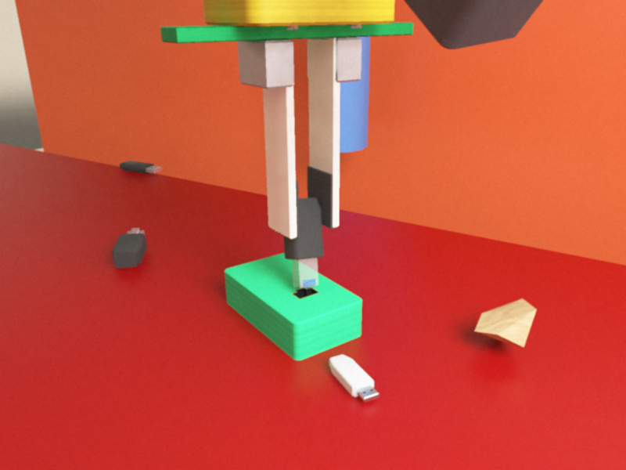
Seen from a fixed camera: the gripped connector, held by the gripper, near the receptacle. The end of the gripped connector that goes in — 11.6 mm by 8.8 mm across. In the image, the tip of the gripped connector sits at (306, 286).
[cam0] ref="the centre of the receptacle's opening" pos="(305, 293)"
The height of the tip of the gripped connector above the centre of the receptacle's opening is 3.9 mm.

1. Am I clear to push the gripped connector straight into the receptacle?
Not yet. Swing the gripped connector's top 3° to the right and 20° nearer to the camera, pivoting on its lower end. Then slide it straight in.
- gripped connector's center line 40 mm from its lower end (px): (301, 210)
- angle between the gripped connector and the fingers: 20°
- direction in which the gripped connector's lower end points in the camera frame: [0.06, 1.00, 0.04]
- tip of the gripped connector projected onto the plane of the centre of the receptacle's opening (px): (306, 293)
